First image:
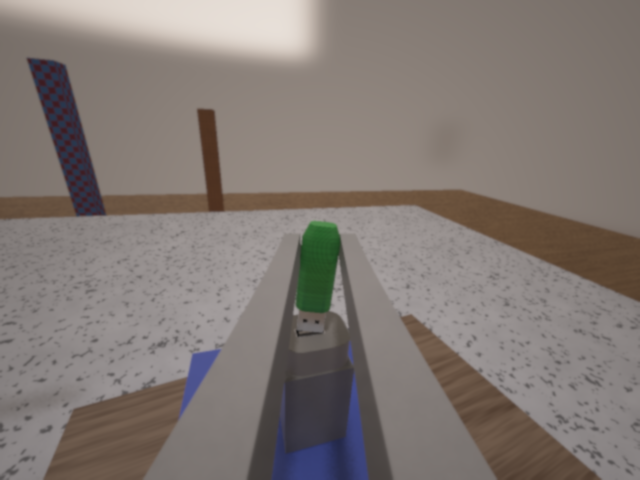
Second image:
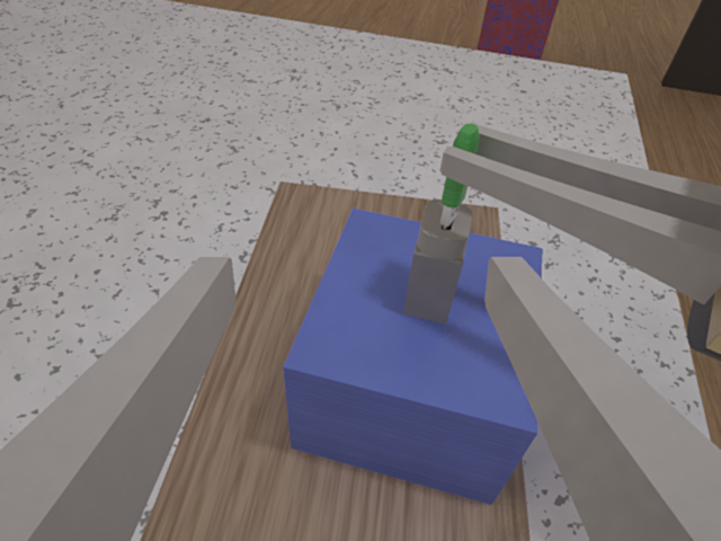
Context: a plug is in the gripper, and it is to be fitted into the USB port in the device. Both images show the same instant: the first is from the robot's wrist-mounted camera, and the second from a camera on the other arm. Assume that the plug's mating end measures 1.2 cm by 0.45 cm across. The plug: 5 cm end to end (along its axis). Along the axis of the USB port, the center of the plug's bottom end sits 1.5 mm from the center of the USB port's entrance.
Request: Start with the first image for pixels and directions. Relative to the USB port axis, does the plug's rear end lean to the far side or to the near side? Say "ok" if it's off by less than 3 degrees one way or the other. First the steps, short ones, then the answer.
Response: If it were straight, the plug would be seen about 49° from end-on
It's seen about 51° from end-on
Its rear end leans 51 - 49 = 2° to the far side, so its bottom points to the near side
Answer: ok

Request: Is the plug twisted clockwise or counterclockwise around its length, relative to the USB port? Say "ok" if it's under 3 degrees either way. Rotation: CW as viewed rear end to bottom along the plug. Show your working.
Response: Across its bottom, its midline runs from (296, 327) to (322, 329)
Matched to the USB port, that would run from (297, 329) to (322, 327)
So it's rolled about 16° clockwise
Answer: Clockwise

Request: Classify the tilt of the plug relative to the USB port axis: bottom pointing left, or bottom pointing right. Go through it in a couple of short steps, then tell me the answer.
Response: Bottom at (309, 328)
50 mm back along its center line: (323, 224)
If it were straight, that would be at (313, 225)
The difference has a component of 9.7 px right
At about 2.57 px/mm, that's 9.7 / 2.57 = 3.8 mm
Its rear end leans asin(3.8 / 50) = 4° that way, so its bottom points left
Answer: Left

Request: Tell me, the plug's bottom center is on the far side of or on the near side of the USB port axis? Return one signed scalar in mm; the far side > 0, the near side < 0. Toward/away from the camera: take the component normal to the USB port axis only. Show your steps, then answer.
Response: The first image: bottom at (309, 328), USB port at (309, 331)
The second image: bottom at (448, 219), USB port at (447, 222)
Let g be the gap along the axis, d the offset away from the first image's camera, and s the offset to the right in the first image
s ≈ 0.0 mm
In the first image it looks 1.1 mm out along the axis: 0.75 g + 0.66 d = 1.1
In the second image it looks 0.0 mm across the axis (right is positive): -0.97 d + 0.26 s = 0.0
Solving: g = 1.5 mm, d = 0.0 mm
Answer: 0.0
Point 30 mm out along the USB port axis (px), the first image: (311, 273)
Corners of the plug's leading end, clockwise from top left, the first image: (297, 324), (322, 326), (323, 333), (296, 330)
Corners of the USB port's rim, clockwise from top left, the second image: (444, 213), (454, 215), (451, 230), (441, 228)
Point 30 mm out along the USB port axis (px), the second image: (459, 173)
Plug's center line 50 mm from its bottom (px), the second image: (469, 129)
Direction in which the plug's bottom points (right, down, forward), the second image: [-0.07, 0.75, 0.66]
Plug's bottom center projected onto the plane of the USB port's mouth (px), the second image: (447, 222)
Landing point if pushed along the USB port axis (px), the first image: (309, 331)
